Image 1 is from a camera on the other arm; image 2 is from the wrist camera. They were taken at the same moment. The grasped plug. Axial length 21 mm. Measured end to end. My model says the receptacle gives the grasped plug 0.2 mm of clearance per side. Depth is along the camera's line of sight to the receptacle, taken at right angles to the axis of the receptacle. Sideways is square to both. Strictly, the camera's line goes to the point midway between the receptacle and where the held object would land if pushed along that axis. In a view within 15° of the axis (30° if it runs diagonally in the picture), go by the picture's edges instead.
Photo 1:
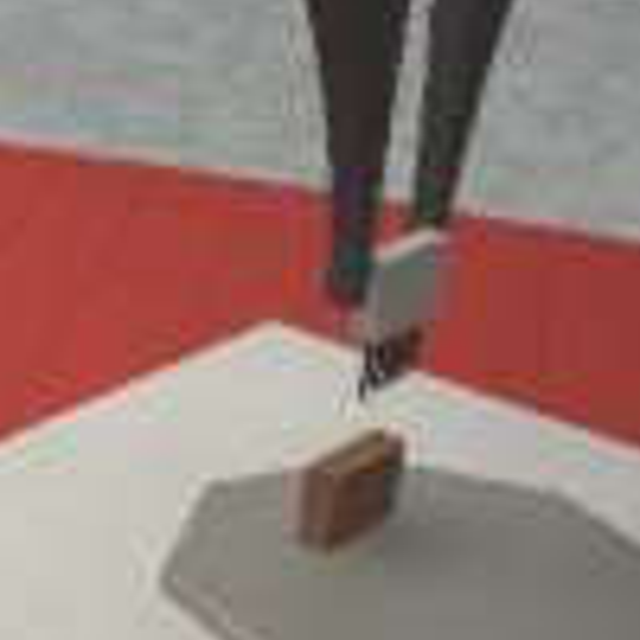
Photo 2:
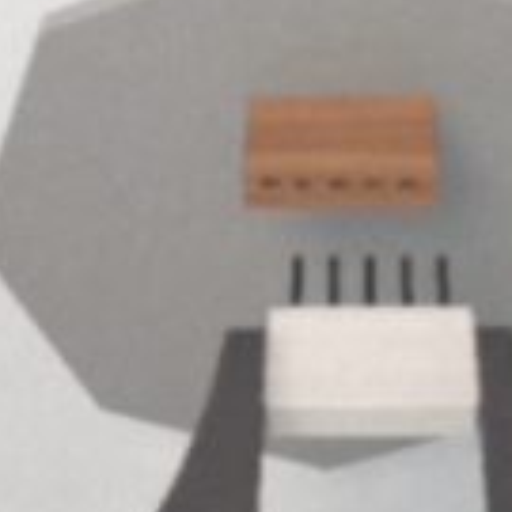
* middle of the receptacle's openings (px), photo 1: (357, 451)
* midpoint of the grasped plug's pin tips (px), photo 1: (386, 385)
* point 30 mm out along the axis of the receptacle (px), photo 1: (386, 252)
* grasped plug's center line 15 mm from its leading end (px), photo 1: (400, 285)
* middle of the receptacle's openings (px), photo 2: (339, 185)
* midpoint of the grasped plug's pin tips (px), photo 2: (369, 259)
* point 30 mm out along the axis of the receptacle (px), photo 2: (336, 401)
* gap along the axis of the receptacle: 9.8 mm
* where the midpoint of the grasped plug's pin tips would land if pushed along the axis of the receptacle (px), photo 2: (368, 196)
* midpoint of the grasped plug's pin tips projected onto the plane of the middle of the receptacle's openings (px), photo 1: (376, 448)
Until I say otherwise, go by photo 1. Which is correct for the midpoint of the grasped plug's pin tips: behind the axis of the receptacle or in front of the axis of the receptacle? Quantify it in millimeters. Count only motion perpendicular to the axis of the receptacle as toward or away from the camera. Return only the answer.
2.1 mm behind
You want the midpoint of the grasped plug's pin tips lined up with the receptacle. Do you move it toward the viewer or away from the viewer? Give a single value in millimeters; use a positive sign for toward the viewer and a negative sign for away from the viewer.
2.1
